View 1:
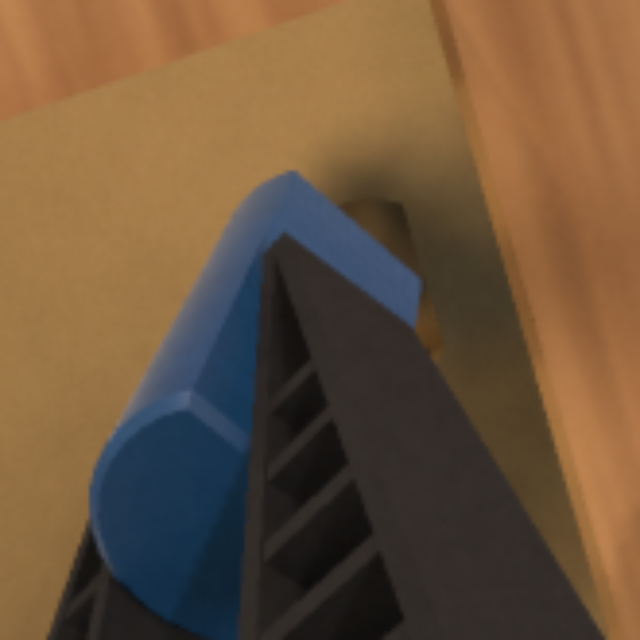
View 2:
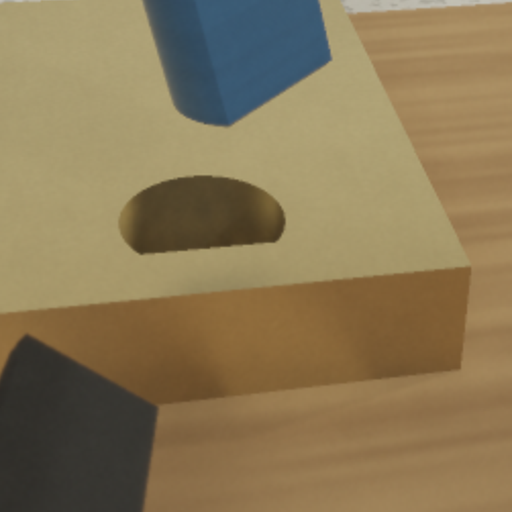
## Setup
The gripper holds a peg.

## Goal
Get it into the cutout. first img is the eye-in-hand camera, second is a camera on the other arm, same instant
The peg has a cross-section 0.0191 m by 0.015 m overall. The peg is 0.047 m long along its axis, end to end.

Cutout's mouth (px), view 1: (371, 292)
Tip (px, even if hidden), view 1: (321, 263)
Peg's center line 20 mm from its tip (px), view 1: (292, 351)
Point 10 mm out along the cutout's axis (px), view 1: (355, 308)
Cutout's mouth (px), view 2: (202, 220)
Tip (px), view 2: (253, 83)
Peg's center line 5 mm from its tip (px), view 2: (243, 47)
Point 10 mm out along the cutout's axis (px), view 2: (202, 149)
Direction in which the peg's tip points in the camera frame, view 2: [0.17, 0.82, 0.55]
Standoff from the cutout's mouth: 18 mm
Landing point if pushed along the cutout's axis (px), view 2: (251, 215)
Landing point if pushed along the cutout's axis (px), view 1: (355, 239)
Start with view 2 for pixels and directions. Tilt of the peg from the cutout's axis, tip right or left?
Right
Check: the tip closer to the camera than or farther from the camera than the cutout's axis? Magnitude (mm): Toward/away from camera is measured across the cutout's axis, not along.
1 mm farther
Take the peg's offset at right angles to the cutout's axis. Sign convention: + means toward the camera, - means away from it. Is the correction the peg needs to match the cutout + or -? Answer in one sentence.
The correction is +.
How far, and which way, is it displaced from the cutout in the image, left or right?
6 mm right
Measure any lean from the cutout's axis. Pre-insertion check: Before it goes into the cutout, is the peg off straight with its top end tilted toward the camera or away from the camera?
Its top end is tilted 2° toward the camera.
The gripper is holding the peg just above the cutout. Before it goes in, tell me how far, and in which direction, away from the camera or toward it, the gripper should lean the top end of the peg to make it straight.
2 degrees, away from the camera
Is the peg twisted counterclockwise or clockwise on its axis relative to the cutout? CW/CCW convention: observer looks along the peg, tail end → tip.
Counterclockwise
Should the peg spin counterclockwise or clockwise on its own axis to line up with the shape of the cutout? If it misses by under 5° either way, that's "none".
Clockwise
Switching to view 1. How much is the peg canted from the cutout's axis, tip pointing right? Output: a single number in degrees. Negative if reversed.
-4
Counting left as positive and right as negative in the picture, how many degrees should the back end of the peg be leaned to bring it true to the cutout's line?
4°
